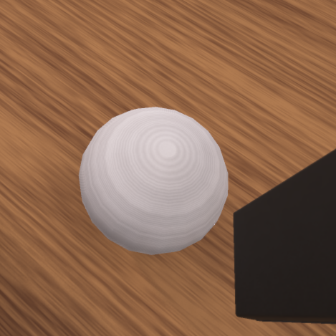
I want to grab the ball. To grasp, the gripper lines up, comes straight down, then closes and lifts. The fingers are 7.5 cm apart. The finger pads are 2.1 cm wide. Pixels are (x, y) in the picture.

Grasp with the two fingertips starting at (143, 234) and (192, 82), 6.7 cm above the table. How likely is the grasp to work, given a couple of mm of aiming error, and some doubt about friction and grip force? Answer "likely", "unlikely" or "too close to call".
unlikely
